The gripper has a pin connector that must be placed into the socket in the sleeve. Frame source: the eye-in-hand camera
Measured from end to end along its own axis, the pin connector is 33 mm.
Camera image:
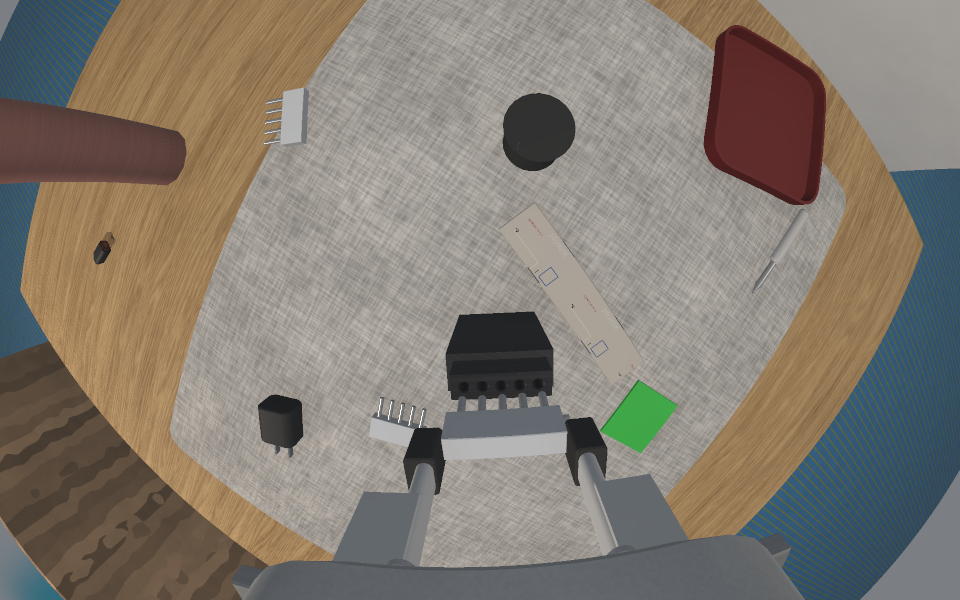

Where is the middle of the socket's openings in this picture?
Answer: (501, 385)

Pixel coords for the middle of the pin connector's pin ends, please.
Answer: (502, 397)

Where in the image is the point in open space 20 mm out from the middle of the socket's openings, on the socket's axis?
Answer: (502, 406)

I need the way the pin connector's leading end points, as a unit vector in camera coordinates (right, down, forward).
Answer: [0.02, -0.27, 0.96]

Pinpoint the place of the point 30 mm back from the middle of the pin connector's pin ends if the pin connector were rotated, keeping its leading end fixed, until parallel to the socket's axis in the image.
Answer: (504, 434)

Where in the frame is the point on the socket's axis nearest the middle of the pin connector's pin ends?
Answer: (501, 397)

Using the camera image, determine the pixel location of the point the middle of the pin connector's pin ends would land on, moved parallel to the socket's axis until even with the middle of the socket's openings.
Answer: (501, 385)

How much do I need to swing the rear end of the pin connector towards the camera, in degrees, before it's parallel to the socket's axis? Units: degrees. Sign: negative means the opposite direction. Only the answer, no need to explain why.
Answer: 6

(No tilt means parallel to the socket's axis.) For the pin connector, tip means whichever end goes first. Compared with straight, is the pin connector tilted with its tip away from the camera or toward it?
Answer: It's tilted with its tip toward the camera.

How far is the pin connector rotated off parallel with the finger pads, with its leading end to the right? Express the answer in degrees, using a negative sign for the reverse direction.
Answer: 0

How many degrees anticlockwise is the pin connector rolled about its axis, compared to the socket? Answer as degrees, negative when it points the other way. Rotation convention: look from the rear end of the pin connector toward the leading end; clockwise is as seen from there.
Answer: 1
